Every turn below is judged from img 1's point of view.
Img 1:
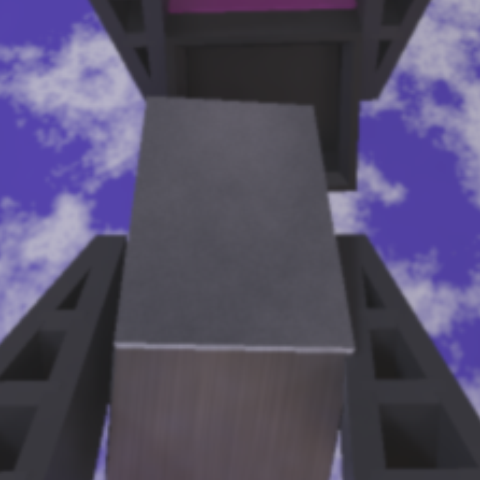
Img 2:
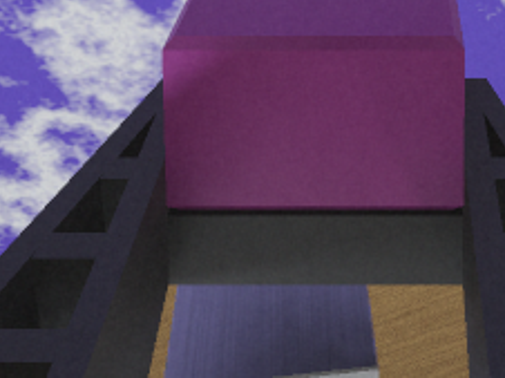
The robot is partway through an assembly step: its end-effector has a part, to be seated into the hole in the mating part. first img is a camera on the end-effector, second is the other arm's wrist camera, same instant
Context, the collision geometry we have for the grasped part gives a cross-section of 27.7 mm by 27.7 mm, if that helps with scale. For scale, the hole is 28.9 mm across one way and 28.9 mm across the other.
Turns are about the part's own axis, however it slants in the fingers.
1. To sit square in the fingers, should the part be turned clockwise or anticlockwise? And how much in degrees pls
Anticlockwise, 7°

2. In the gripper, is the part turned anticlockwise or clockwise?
Clockwise
